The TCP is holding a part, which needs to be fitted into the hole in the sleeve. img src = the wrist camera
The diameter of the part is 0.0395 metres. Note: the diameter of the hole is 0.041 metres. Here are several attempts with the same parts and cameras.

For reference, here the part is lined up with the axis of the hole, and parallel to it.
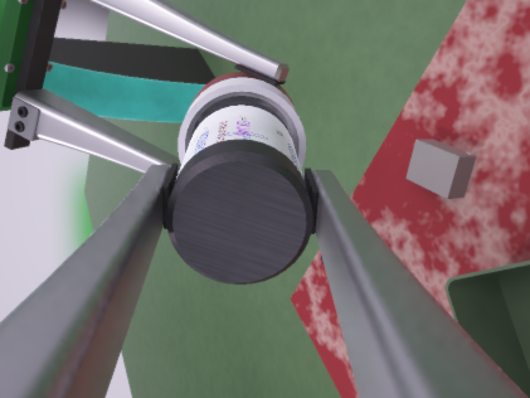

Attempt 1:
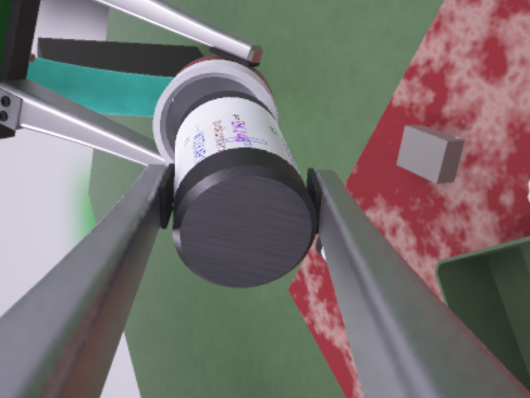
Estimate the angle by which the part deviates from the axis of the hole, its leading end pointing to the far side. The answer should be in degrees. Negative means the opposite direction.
-5.4
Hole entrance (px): [215, 129]
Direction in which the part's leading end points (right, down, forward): [-0.09, -0.44, 0.89]
